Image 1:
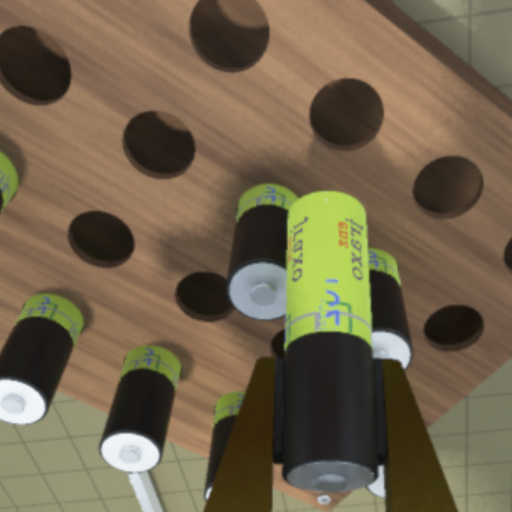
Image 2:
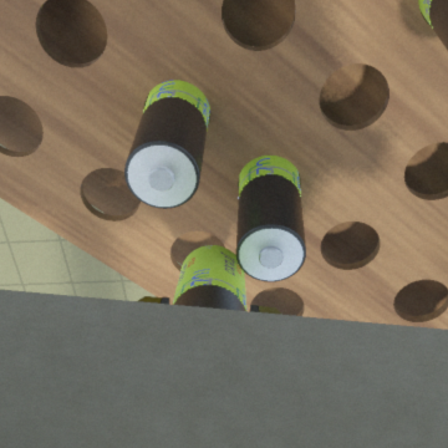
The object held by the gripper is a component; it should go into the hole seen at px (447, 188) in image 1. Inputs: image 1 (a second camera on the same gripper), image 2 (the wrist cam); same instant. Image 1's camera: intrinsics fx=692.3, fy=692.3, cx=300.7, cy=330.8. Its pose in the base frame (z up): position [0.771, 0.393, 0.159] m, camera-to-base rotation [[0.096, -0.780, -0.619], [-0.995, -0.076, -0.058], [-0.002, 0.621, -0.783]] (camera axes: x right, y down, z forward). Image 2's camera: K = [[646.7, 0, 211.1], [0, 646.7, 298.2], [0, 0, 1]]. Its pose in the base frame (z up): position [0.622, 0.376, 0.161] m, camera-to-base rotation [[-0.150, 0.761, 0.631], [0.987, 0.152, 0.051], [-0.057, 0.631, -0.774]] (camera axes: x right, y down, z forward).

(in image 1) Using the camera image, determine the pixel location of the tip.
(326, 216)
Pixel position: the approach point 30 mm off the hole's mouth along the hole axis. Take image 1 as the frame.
(475, 265)
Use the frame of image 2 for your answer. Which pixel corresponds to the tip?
(212, 275)
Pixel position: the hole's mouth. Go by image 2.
(110, 195)
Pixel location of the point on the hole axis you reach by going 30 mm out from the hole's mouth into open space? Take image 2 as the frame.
(85, 268)
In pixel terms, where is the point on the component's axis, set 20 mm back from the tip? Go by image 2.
(209, 305)
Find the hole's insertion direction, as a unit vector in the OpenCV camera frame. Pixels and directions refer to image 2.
[0.06, -0.63, 0.77]
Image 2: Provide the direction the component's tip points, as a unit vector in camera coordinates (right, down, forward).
[0.03, -0.32, 0.95]
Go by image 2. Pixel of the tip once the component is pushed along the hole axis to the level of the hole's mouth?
(217, 222)
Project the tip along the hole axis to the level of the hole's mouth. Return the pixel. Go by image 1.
(324, 164)
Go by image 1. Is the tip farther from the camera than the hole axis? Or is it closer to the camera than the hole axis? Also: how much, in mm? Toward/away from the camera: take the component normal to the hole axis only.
closer, 12 mm
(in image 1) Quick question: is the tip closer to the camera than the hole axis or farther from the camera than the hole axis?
closer
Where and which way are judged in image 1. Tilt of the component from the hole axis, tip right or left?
right
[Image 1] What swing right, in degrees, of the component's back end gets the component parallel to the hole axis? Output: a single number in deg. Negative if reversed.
+6
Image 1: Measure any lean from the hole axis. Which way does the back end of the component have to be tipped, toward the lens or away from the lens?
Toward the lens
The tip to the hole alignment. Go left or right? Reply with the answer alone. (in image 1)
right
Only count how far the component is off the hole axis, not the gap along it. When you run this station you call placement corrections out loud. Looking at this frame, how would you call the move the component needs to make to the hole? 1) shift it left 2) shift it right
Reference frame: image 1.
2
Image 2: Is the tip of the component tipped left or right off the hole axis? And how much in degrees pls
right, 3°
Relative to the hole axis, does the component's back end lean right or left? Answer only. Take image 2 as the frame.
left
